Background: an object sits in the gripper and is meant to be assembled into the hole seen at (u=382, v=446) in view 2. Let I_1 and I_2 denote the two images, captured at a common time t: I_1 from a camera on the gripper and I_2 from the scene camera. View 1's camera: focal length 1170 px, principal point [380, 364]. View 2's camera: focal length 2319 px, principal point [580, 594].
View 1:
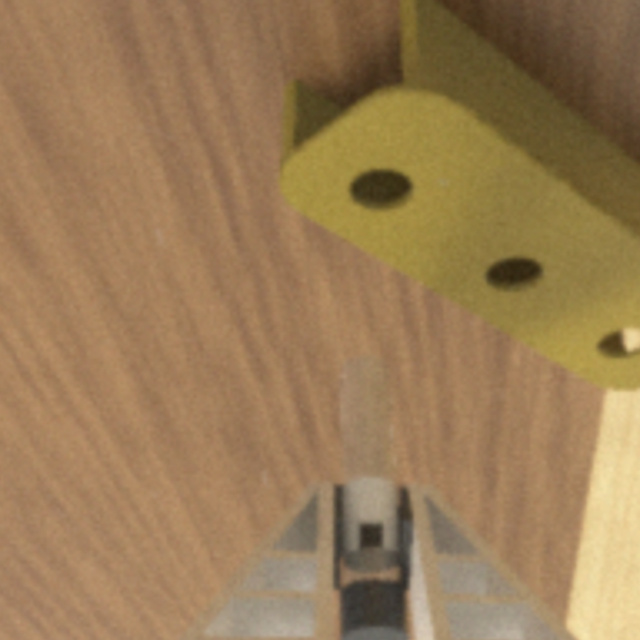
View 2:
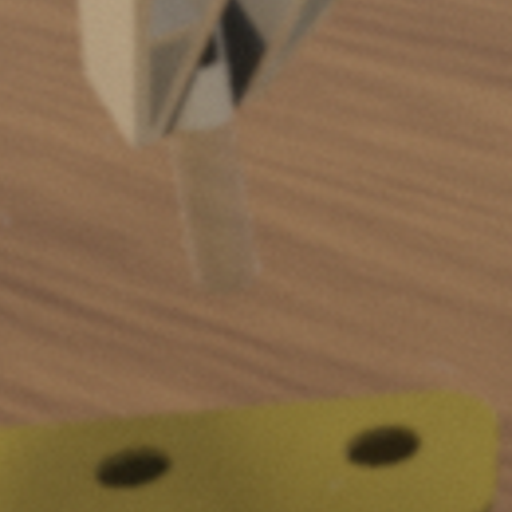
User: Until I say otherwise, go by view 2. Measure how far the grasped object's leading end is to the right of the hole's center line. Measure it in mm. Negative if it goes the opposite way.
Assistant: -15.6

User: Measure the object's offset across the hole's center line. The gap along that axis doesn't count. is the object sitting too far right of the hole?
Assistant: no

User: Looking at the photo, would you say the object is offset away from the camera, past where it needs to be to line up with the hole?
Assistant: Yes

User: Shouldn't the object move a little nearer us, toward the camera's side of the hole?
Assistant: Yes

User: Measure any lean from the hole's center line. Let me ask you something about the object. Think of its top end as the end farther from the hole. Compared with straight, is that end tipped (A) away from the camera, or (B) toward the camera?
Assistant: B

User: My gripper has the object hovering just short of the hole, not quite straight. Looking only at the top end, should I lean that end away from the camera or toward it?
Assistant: Away from the camera.
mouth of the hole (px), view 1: [381, 190]
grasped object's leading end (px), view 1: [364, 368]
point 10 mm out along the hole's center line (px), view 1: [382, 242]
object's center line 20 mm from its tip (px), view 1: [368, 467]
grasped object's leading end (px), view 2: [226, 279]
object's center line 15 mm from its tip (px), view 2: [209, 179]
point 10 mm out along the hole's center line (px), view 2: [370, 377]
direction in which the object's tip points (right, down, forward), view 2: [0.05, 0.76, 0.65]
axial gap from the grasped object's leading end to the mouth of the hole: 12.3 mm
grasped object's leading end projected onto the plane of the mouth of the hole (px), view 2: [243, 360]
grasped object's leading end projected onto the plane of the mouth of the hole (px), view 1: [364, 309]

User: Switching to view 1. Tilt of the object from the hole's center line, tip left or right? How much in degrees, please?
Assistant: 1.4° left
